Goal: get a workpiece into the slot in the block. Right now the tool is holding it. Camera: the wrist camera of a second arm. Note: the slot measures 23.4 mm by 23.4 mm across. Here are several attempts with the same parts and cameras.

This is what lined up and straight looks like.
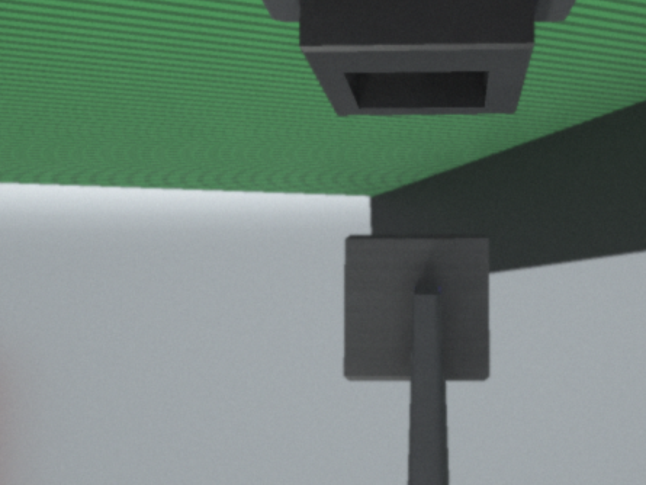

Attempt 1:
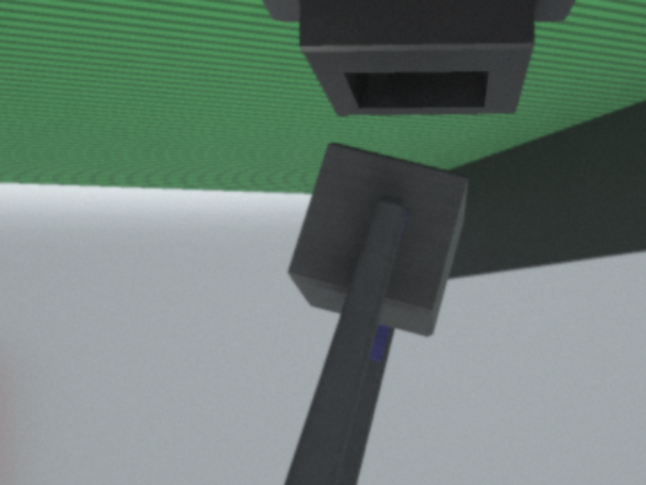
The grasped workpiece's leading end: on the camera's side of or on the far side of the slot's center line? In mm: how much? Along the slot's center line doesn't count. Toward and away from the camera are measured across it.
camera's side, 3 mm
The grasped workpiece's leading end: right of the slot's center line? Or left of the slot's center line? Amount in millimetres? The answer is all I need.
left, 3 mm
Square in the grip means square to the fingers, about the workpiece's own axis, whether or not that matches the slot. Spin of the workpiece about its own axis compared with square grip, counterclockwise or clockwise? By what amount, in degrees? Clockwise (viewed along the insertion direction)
0.0°
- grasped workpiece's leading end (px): (401, 179)
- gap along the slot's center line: 16 mm

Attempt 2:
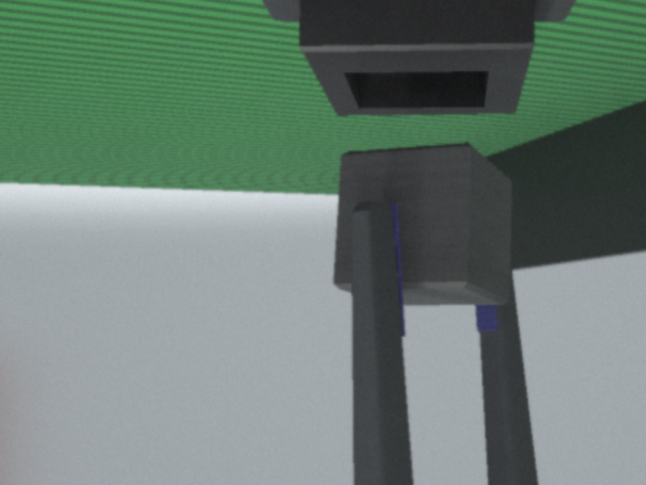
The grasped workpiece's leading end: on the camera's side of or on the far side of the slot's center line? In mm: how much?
0 mm
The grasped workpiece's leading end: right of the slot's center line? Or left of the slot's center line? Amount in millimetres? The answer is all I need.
right, 2 mm
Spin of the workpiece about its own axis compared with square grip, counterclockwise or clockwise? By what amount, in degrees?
clockwise, 15.8°
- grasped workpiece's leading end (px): (429, 164)
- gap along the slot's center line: 13 mm

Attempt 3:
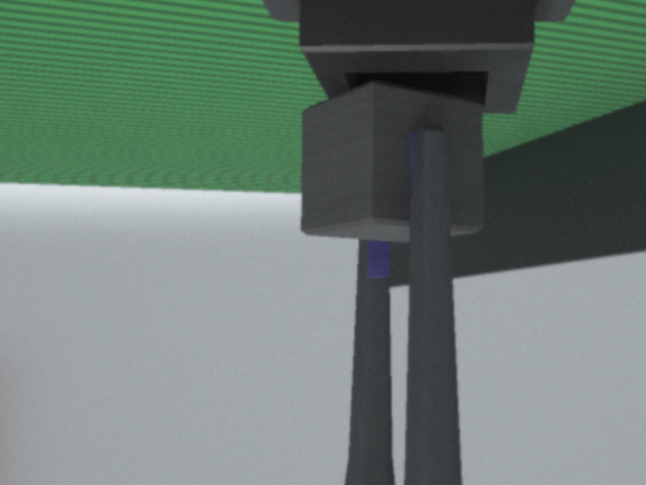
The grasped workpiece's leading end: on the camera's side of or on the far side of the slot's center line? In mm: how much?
far side, 2 mm
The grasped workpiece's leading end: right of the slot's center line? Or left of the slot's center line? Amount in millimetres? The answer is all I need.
left, 5 mm
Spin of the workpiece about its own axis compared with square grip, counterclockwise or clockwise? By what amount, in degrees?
clockwise, 18.5°
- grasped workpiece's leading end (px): (391, 103)
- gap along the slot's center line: 2 mm

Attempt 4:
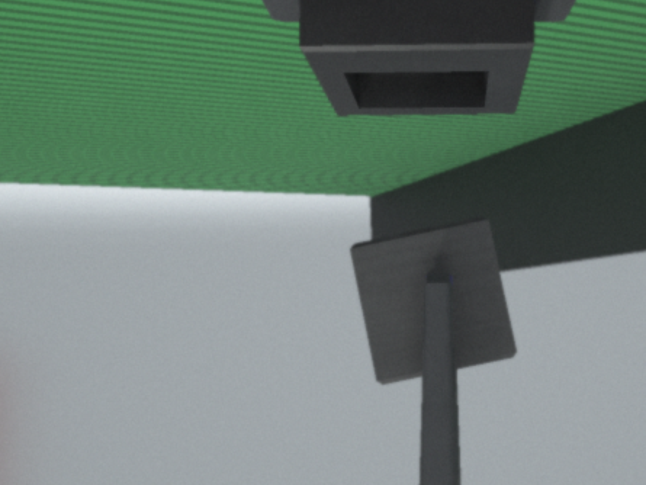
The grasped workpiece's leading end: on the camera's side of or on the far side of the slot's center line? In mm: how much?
far side, 2 mm
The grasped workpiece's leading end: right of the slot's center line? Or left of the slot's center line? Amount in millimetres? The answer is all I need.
0 mm
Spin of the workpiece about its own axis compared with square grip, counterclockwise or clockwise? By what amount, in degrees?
counterclockwise, 0.2°
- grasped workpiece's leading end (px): (421, 234)
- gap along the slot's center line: 25 mm

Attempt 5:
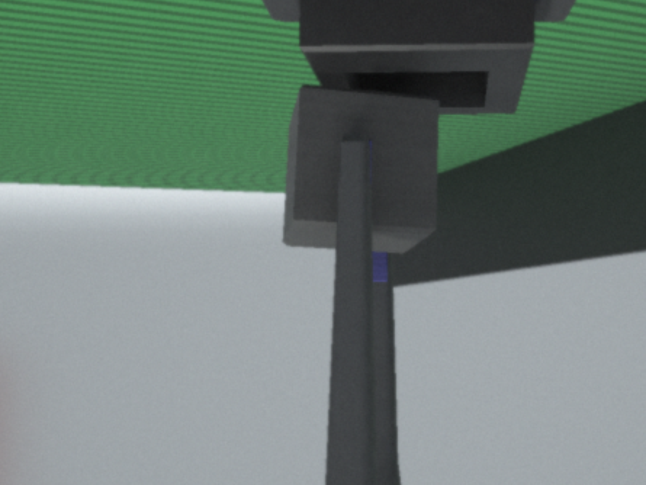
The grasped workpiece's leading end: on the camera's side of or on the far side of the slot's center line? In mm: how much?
far side, 1 mm
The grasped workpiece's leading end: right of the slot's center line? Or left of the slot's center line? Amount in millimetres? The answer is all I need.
left, 10 mm
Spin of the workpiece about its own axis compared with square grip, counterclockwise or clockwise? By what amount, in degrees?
clockwise, 16.1°
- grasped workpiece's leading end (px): (360, 109)
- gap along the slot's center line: 3 mm

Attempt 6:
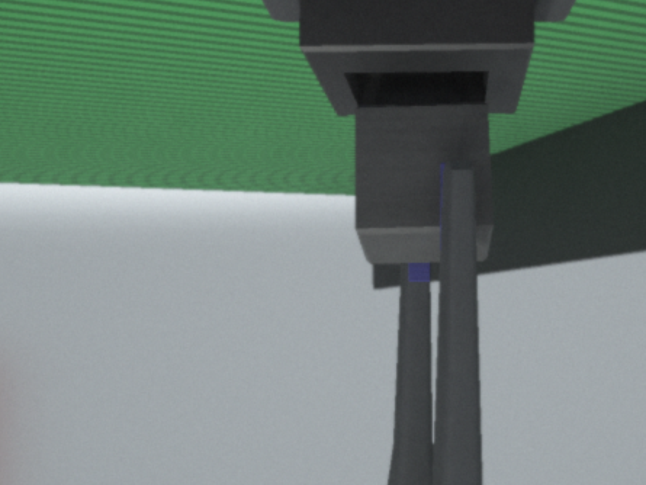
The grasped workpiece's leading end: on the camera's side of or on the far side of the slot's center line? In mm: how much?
far side, 9 mm
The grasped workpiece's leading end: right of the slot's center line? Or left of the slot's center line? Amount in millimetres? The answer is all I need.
right, 1 mm
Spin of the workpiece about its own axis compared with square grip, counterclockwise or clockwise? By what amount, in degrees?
counterclockwise, 12.9°
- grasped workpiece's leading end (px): (422, 126)
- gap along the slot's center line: 4 mm
